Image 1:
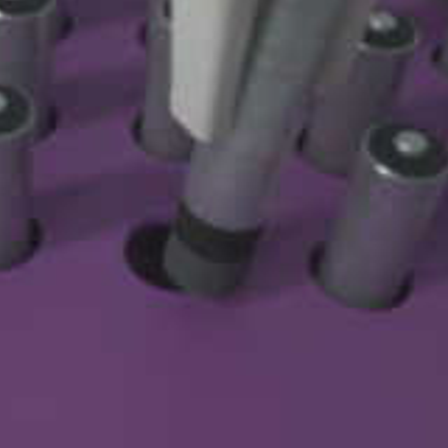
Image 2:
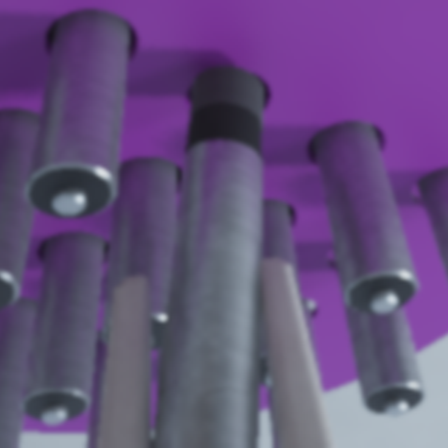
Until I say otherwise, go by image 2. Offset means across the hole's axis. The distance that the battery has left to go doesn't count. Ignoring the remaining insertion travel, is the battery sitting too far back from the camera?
No.
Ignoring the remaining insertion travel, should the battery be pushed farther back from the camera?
Yes.
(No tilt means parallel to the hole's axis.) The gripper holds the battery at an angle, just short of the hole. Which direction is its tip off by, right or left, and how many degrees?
Right, 7 degrees
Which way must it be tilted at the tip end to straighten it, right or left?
left
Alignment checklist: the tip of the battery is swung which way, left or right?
right
